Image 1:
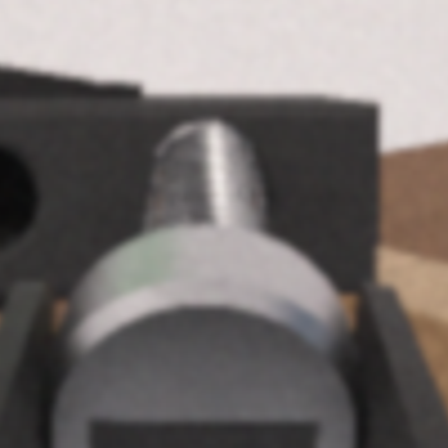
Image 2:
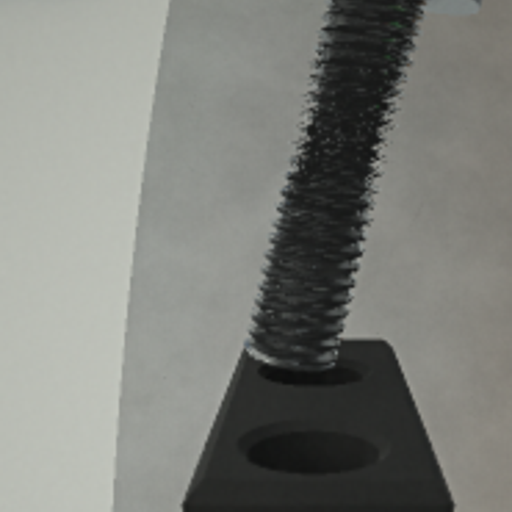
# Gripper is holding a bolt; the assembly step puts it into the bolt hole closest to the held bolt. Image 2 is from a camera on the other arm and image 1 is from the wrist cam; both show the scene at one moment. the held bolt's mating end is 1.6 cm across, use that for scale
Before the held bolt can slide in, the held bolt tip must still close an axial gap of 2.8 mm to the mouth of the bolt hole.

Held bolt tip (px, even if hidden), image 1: [206, 171]
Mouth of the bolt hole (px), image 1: [213, 198]
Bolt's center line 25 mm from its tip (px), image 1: [205, 233]
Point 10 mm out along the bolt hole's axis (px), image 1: [218, 206]
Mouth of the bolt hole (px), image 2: [314, 370]
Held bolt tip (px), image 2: [288, 356]
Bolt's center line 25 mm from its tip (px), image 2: [324, 208]
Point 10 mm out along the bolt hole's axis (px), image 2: [314, 311]
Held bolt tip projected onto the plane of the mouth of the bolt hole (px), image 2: [289, 372]
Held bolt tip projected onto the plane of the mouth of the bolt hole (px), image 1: [205, 170]

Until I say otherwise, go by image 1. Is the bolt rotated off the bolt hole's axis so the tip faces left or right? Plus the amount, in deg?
3 deg right

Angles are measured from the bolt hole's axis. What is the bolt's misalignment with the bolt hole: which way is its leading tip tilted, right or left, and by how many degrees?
Right, 3 degrees

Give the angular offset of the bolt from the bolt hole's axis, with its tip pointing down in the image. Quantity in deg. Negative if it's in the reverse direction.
-14

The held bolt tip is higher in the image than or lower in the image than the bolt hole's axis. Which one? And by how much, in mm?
4.3 mm higher

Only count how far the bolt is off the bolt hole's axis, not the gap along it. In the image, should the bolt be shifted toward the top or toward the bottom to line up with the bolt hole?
Toward the bottom

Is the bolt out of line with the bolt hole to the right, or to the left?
left

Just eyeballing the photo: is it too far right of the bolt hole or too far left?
It's too far left.

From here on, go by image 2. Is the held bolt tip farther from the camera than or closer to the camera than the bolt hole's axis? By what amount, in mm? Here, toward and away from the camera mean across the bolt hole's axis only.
1.2 mm closer

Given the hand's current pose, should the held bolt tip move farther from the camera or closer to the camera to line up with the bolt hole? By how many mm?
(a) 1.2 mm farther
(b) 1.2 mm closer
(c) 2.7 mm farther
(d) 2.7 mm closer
a
